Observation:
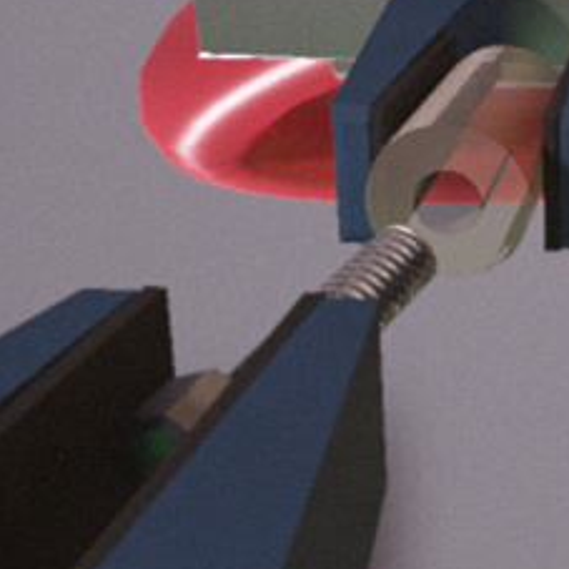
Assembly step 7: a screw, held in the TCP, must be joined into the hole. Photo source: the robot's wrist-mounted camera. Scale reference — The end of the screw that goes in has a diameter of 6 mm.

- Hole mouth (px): (447, 203)
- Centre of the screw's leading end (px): (409, 252)
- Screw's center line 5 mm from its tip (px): (370, 290)
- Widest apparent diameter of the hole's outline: 70 px
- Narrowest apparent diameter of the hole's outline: 63 px
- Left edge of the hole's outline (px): (413, 202)
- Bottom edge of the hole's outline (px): (449, 235)
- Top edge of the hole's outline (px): (445, 170)
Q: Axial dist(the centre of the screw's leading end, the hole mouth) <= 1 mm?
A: No
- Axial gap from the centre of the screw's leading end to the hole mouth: 8.8 mm
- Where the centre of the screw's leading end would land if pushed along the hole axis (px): (436, 209)
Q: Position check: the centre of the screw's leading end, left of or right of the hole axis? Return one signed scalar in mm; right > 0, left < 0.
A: -1.1
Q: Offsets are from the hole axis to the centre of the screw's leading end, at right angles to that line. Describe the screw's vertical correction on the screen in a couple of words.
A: Move it up
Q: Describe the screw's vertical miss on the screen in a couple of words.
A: Too far down
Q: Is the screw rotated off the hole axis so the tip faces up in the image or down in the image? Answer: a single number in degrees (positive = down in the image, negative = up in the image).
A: -13
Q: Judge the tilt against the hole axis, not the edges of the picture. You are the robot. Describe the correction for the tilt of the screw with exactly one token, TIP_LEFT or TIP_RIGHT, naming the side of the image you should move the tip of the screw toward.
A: TIP_LEFT
